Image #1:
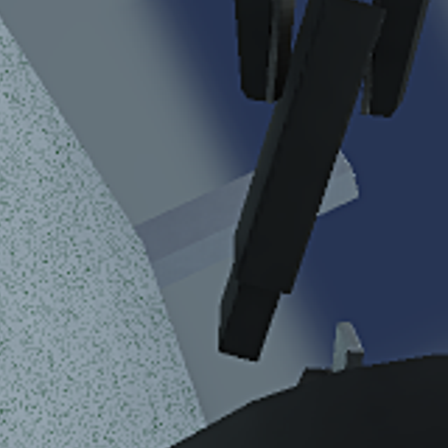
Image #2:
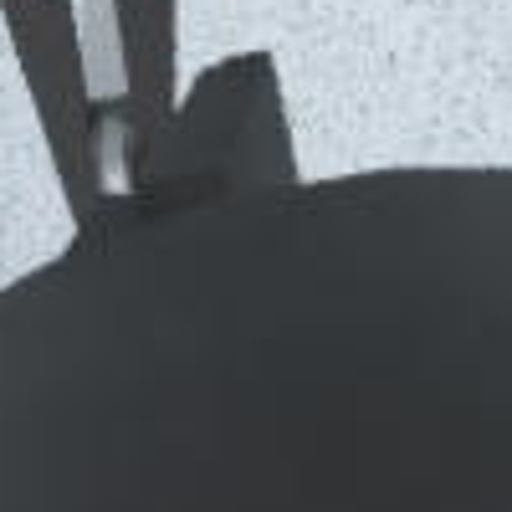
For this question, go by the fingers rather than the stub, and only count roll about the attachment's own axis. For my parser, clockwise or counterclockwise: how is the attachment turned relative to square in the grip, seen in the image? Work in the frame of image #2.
counterclockwise
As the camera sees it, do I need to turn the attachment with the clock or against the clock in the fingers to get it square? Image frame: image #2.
with
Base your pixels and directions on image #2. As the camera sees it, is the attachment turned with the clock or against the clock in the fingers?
against
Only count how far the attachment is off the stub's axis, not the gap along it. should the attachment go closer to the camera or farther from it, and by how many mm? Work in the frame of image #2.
farther from the camera, 13 mm
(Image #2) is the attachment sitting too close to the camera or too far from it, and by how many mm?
too close to the camera, 13 mm
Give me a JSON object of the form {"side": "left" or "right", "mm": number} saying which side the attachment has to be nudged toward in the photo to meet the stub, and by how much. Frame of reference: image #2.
{"side": "left", "mm": 24}
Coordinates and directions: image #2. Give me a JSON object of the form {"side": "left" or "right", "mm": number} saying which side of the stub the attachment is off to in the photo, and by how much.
{"side": "right", "mm": 24}
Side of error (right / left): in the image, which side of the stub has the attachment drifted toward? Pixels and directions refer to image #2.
Right
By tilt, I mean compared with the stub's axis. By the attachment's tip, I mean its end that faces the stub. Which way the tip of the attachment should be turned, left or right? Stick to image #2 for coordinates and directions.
It should be turned to the left.
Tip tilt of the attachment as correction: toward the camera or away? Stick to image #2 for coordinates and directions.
As correction, the tip should be tilted 7° toward the camera.
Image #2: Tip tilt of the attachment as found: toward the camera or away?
As found, the tip is tilted 7° away from the camera.
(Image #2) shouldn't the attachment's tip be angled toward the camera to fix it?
yes
